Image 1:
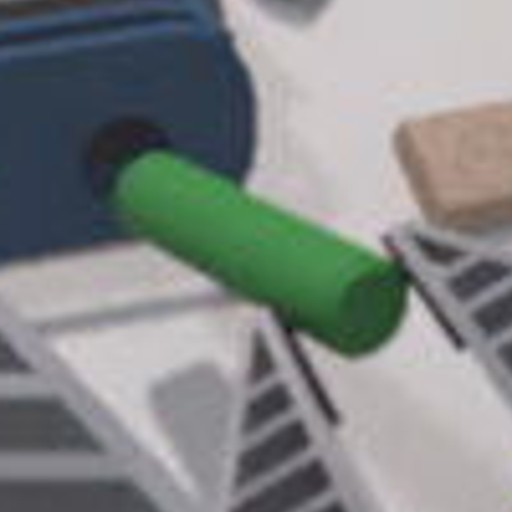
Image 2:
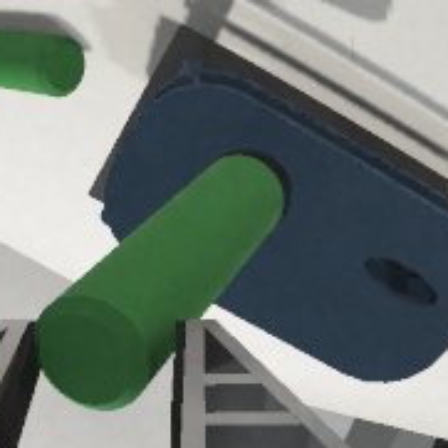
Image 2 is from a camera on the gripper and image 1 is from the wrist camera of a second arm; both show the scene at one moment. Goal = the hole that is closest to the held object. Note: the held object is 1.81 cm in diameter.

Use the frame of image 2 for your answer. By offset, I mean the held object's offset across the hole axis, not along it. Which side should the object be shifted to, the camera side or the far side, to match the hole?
The far side, 3 mm.

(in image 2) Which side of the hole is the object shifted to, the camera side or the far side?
The camera side, 3 mm.

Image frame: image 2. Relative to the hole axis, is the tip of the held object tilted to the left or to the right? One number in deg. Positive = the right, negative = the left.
14

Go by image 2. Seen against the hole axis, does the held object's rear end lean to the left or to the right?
Left

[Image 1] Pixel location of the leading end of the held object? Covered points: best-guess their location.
[150, 194]

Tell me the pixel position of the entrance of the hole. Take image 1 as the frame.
[126, 161]

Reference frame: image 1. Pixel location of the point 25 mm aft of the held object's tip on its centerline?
[211, 226]

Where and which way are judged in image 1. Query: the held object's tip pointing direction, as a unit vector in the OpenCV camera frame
[-0.37, -0.25, 0.90]

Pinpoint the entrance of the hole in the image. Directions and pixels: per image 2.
[246, 193]

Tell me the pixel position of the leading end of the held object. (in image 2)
[244, 194]

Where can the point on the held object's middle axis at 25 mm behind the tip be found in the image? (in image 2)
[205, 234]

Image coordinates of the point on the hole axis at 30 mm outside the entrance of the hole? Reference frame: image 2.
[240, 243]

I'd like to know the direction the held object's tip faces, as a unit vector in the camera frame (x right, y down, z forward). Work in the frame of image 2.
[0.33, -0.41, 0.85]

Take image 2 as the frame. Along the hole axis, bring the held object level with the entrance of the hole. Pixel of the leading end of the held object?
[246, 178]

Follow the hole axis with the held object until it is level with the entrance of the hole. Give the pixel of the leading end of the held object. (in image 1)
[135, 172]
